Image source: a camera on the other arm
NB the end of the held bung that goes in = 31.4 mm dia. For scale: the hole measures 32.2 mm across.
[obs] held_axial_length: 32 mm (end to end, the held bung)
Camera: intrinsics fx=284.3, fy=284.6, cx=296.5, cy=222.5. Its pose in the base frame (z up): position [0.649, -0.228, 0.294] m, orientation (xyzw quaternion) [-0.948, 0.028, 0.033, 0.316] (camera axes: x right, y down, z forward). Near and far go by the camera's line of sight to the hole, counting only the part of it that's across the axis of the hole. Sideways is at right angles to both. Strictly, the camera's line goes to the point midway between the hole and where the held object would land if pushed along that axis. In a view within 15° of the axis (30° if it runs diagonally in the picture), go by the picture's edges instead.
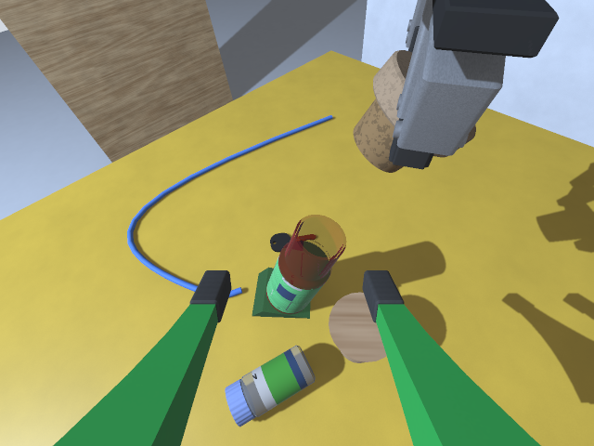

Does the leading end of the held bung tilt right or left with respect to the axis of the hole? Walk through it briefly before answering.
Leading end at [377, 147]
10 mm back along its center line: [393, 132]
If it were straight, that would be at [388, 129]
The difference has a component of 6.3 px right
At about 2.33 px/mm, that's 6.3 / 2.33 = 2.7 mm
Its tail end leans asin(2.7 / 10) = 16° that way, so its leading end points left
So: Left
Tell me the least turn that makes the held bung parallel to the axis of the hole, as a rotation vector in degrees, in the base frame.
[-4, -16, 1]
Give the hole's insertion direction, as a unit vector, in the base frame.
[-0.32, 0.03, -0.95]
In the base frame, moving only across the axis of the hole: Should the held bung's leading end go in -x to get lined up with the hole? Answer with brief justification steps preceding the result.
Move right ≈ -1.6 mm, along [0.82, -0.49, -0.29]
Move away from the camera ≈ -0.5 mm, along [0.48, 0.87, -0.13]
x: -1.6 × 0.82 + -0.5 × 0.48 = -1.6 mm
So: Yes
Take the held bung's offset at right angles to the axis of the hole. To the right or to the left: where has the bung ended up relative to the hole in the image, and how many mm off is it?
To the right, 1.6 mm
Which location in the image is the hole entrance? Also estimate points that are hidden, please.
[321, 236]
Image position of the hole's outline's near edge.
[311, 253]
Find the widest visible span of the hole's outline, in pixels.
48
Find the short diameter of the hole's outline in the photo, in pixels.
37
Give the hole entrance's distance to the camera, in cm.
19.3 cm
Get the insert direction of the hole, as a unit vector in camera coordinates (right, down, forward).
[-0.24, 0.56, 0.79]
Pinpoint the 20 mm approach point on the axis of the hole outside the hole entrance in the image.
[331, 219]
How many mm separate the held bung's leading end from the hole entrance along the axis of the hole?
78.3 mm
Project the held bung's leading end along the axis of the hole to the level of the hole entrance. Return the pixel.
[323, 236]
